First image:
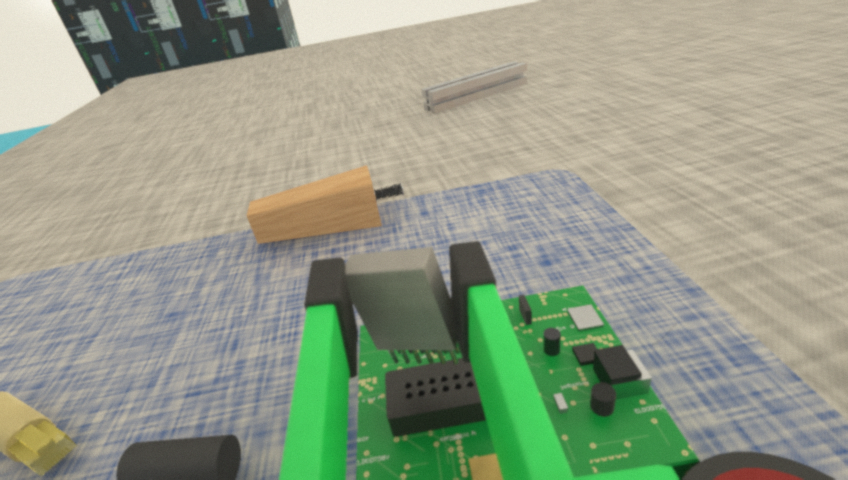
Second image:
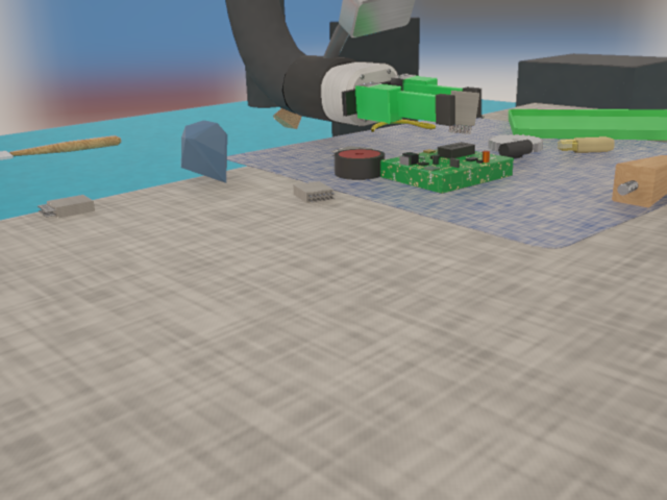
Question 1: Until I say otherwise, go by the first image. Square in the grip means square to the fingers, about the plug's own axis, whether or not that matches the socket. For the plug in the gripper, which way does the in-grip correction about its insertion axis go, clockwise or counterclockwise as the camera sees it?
counterclockwise

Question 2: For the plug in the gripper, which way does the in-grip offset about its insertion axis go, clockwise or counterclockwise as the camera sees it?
clockwise

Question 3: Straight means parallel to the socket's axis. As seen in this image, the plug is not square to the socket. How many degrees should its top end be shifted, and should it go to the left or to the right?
9 degrees, to the right

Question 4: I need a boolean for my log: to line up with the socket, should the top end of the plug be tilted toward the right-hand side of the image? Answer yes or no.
yes

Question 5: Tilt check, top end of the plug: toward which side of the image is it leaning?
Left

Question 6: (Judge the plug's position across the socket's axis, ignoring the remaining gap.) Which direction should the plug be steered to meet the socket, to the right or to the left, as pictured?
It should be steered to the right.

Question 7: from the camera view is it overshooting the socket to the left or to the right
to the left

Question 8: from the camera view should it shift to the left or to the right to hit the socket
to the right

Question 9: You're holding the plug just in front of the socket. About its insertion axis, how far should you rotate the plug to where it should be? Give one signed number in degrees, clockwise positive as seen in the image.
-21°

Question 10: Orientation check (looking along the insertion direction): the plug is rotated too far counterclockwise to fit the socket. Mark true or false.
False

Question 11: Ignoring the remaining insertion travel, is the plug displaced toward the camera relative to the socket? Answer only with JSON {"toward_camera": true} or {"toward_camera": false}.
{"toward_camera": false}
